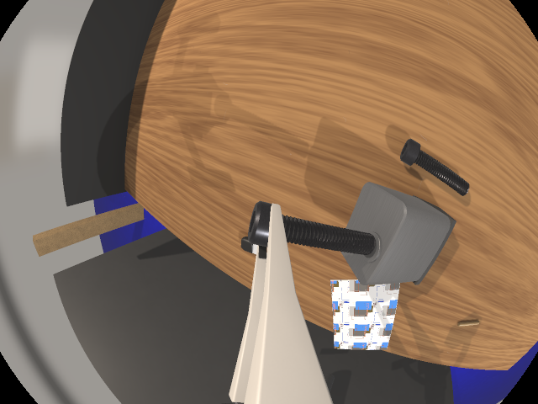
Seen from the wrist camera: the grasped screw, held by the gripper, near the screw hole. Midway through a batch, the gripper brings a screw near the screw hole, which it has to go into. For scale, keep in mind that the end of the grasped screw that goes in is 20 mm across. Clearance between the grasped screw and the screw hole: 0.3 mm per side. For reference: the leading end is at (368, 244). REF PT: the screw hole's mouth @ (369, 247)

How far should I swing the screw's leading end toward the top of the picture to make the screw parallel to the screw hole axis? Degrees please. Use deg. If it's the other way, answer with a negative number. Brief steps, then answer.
Leading end at (368, 244)
50 mm back along its center line: (322, 236)
If it were straight, that would be at (321, 238)
The difference has a component of 2.7 px toward the top of the picture
At about 1.27 px/mm, that's 2.7 / 1.27 = 2.1 mm
Its back end leans asin(2.1 / 50) = 2° that way, so its leading end points toward the bottom of the picture
So: 2
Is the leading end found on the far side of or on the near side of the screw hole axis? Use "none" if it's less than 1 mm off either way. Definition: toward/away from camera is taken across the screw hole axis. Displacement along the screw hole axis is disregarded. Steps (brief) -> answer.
Leading end at (368, 244), screw hole at (369, 247)
Gap along the axis ≈ 5.4 mm
Pushed straight in, it lands at (372, 244)
Its miss has a component of 3.4 px to the near side
Scale that way ≈ 0.69 px/mm
Offset = 3.4 / 0.69 = 4.9 mm
So: Near side
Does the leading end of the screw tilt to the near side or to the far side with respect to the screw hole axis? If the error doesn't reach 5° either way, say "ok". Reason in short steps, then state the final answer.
If it were straight, the screw would be seen about 49° from end-on
It's seen about 48° from end-on
Its back end leans 49 - 48 = 1° to the near side, so its leading end points to the far side
So: ok
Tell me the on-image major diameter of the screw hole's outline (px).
22 px
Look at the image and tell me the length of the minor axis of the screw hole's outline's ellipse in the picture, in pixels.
14 px
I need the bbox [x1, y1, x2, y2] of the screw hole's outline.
[362, 236, 376, 258]
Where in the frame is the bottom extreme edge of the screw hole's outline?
(367, 257)
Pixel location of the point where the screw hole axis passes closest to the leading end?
(365, 246)
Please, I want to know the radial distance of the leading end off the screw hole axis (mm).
5.4 mm
